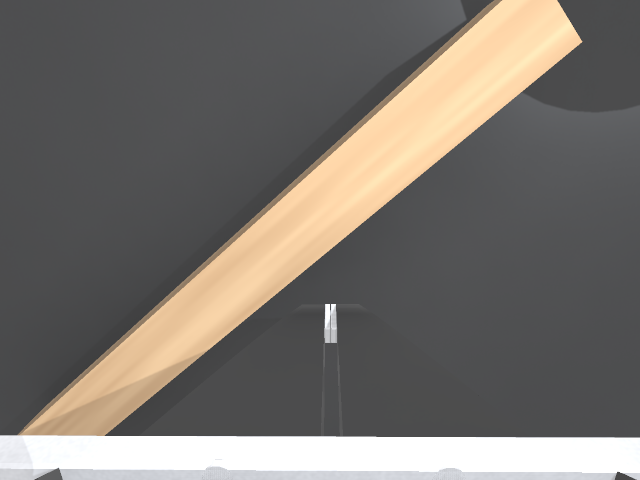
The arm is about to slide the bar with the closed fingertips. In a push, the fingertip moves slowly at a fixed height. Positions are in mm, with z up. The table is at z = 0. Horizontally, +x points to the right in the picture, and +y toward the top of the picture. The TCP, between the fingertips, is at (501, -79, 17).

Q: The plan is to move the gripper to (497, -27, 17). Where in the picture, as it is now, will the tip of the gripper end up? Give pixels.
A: (316, 148)

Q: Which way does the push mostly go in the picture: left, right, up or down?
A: up

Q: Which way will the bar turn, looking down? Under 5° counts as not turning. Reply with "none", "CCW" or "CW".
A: CCW
